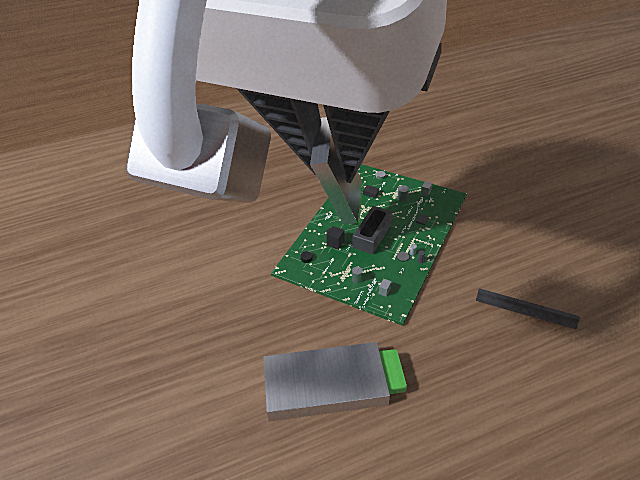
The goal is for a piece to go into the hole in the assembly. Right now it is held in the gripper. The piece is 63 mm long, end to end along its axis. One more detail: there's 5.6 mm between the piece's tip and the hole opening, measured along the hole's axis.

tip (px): [356, 210]
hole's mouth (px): [373, 223]
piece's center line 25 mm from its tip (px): [344, 185]
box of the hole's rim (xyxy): [358, 208, 387, 238]
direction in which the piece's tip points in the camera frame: [0.32, 0.49, 0.81]
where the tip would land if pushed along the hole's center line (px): [356, 217]
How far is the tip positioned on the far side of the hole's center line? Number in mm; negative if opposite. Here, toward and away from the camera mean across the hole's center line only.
4.1
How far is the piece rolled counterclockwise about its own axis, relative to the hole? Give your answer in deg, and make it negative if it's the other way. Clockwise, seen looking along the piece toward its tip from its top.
18
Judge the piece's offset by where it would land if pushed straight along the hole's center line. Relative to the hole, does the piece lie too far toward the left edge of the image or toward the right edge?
It lies too far toward the left edge.
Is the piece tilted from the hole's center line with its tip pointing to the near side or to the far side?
far side
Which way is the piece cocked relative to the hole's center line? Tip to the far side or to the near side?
far side
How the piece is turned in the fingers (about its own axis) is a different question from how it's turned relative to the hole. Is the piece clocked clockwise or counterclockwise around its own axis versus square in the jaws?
counterclockwise
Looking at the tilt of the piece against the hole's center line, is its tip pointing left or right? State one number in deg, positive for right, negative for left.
16
